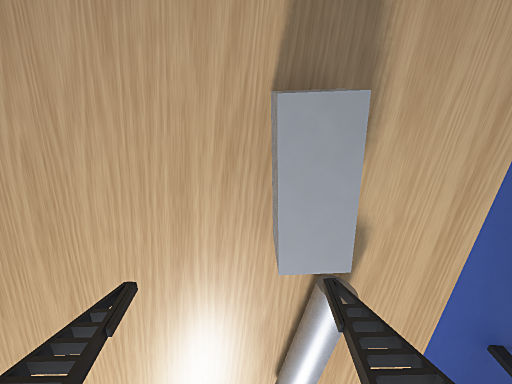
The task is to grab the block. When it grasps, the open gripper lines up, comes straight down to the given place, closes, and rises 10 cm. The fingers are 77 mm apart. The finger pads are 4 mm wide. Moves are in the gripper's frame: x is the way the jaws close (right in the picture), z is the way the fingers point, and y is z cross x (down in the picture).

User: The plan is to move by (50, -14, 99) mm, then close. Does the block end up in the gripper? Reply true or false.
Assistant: true

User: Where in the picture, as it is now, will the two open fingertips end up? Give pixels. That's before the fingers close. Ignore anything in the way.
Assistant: (255, 176) and (359, 175)

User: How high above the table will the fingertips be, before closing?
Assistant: 17 mm
